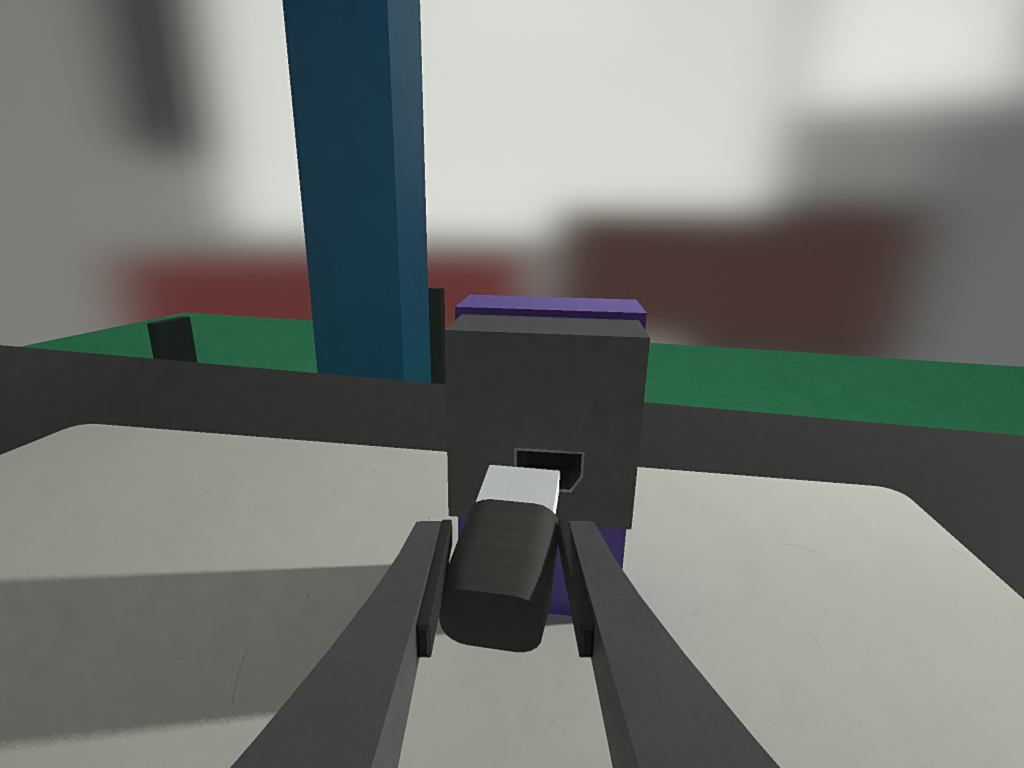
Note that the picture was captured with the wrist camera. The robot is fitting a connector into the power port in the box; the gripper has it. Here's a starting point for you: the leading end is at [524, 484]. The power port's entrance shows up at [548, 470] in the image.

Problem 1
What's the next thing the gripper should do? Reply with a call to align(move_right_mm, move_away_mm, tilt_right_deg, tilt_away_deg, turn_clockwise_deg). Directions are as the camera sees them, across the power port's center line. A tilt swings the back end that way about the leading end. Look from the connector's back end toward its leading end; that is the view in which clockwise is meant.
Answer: align(4.8, 3.3, 3, -9, 1)
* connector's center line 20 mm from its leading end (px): [507, 551]
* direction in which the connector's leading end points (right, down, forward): [0.18, -0.43, 0.88]
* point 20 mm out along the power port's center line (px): [544, 515]
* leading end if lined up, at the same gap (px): [545, 501]
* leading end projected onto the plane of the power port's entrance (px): [529, 455]
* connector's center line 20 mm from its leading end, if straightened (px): [515, 538]
